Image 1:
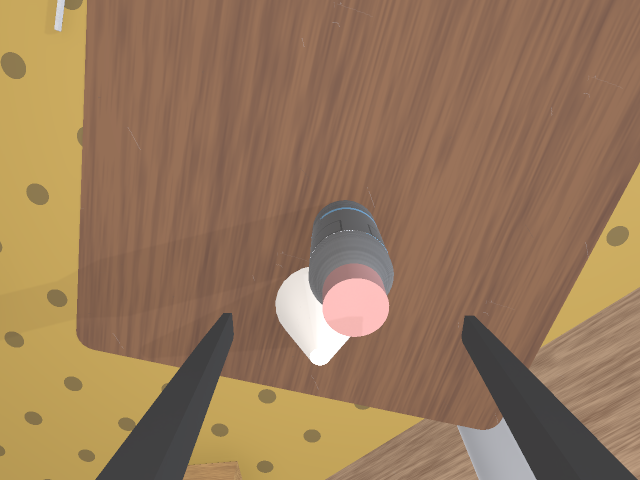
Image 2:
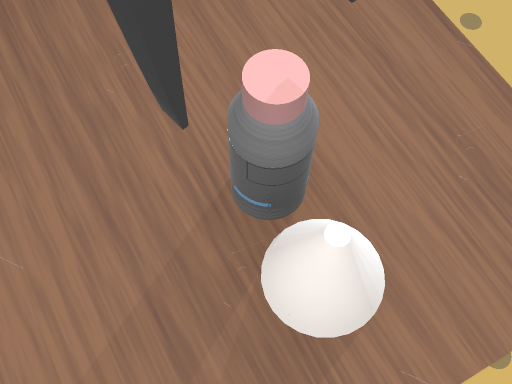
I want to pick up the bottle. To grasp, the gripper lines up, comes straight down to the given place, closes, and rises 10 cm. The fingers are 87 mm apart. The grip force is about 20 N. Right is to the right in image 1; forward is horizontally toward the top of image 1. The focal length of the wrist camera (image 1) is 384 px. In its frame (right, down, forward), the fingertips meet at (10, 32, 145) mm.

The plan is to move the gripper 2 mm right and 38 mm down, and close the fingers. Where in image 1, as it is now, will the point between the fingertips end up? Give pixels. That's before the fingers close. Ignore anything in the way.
(348, 280)

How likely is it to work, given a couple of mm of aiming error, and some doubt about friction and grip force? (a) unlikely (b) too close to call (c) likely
c
